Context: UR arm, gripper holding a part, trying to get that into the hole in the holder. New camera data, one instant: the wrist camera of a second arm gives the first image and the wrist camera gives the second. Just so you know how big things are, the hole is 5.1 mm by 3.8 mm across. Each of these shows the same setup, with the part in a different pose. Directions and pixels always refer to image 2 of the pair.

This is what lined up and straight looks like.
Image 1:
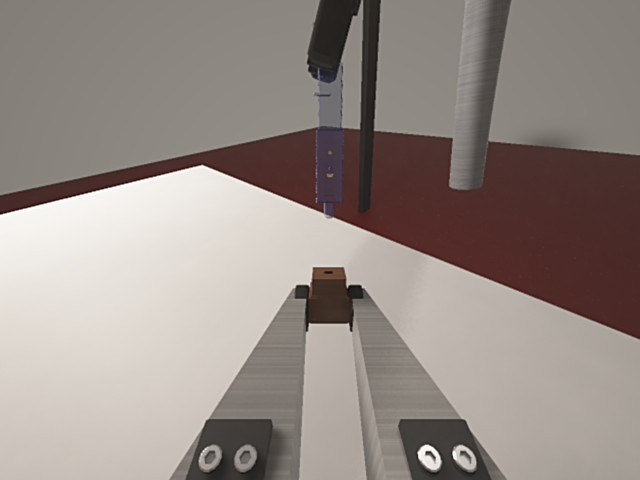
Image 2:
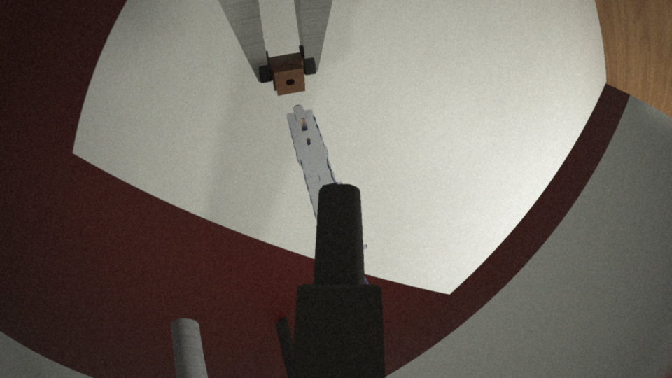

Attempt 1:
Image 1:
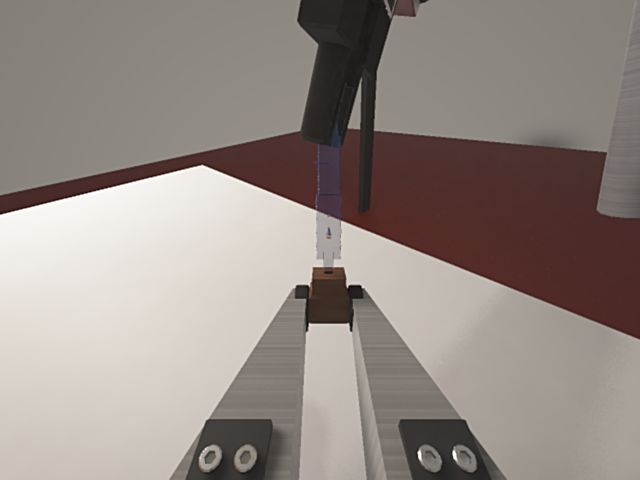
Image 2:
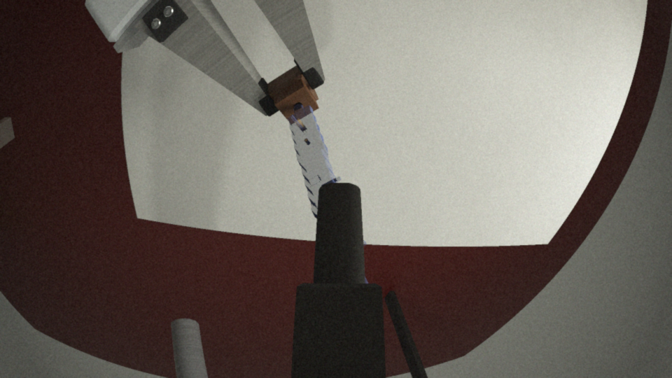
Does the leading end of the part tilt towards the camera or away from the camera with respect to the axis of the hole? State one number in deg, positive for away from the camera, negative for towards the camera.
0
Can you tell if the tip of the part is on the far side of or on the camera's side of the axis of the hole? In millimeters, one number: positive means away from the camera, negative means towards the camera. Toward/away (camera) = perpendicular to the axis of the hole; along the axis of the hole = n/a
0
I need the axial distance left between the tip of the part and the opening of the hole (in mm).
0 mm
